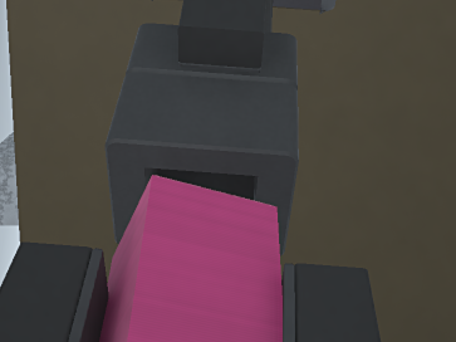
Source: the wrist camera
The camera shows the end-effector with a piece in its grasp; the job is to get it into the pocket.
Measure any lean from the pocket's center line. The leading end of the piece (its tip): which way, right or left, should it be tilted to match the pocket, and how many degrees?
Right, 3°
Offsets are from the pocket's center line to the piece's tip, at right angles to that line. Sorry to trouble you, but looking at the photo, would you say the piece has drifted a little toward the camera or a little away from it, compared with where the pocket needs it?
toward
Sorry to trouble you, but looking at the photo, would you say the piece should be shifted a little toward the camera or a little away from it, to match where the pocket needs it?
away
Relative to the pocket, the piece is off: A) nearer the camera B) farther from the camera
A
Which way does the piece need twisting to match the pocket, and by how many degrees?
Counterclockwise, 19°
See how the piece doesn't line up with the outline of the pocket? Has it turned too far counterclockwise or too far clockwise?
clockwise
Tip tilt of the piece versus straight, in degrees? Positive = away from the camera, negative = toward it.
+6°
